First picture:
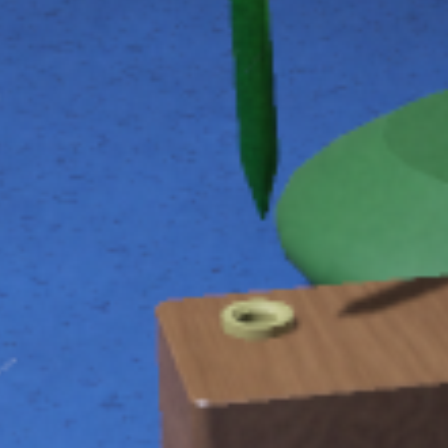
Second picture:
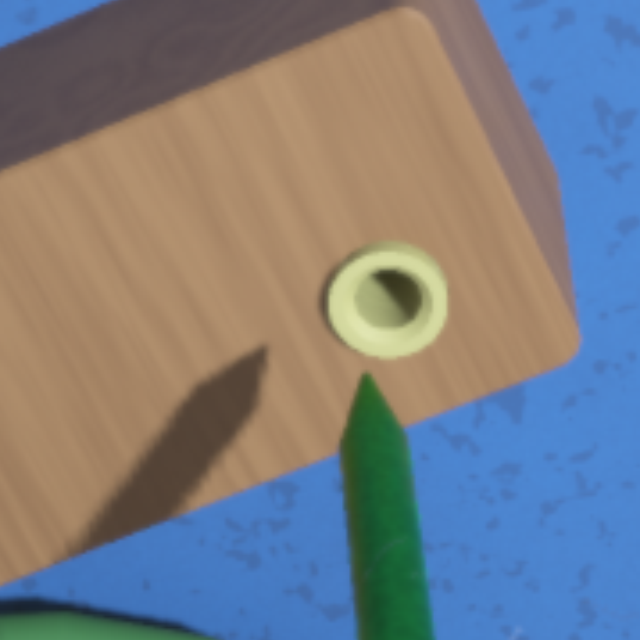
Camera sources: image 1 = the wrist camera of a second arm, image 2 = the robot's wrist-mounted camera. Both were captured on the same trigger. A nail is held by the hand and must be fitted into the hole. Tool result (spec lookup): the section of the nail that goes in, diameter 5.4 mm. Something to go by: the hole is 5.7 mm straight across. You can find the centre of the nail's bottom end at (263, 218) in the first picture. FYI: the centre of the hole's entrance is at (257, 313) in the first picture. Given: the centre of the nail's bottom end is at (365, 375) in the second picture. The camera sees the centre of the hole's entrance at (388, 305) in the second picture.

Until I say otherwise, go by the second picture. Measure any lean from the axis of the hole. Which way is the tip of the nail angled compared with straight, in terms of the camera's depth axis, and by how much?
Toward the camera, 9.3°
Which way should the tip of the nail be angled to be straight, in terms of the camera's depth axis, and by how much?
Away from the camera, 9.3°
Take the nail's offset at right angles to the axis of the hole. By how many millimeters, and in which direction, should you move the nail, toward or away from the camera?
2.7 mm away from the camera
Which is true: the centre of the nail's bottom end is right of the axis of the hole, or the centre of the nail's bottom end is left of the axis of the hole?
left
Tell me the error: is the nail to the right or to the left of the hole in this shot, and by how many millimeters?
To the left, 1.8 millimeters
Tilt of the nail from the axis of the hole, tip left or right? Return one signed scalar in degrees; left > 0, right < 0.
4.9
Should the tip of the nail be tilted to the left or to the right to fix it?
The tip should be tilted to the right.
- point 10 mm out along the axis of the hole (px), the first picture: (256, 248)
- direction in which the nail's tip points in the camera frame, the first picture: [0.07, 0.93, 0.37]
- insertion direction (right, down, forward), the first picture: [0.03, 0.85, 0.53]
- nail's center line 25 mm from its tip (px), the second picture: (393, 612)
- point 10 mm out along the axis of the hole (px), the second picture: (388, 367)
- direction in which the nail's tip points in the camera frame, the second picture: [-0.09, -0.49, 0.87]
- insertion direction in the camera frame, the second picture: [0.00, -0.34, 0.94]
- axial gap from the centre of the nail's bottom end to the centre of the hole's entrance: 15.8 mm
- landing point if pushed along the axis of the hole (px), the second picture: (367, 276)
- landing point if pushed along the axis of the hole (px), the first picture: (265, 322)
